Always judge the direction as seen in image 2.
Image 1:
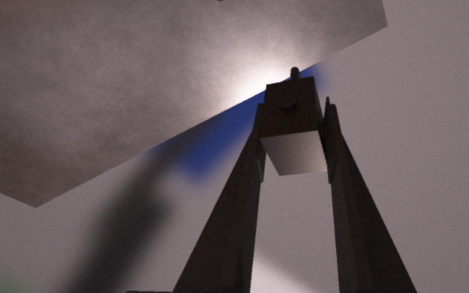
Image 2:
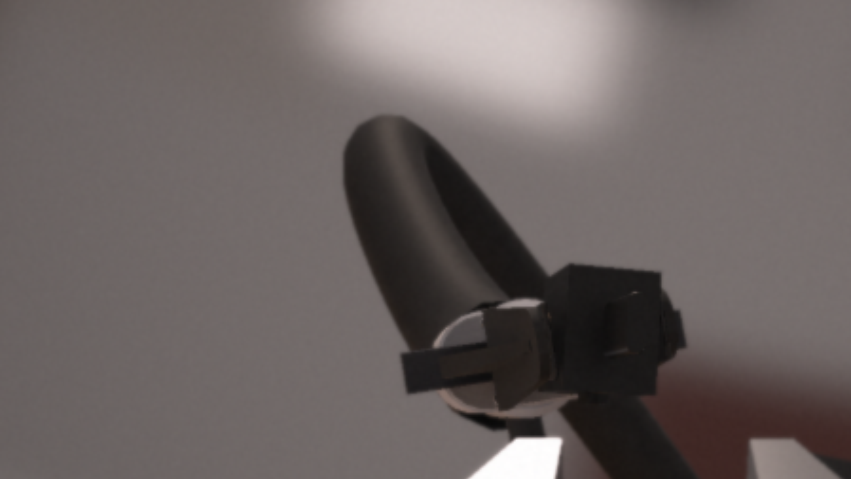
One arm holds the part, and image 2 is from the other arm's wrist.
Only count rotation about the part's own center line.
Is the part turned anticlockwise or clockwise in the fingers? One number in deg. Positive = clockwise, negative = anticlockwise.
13
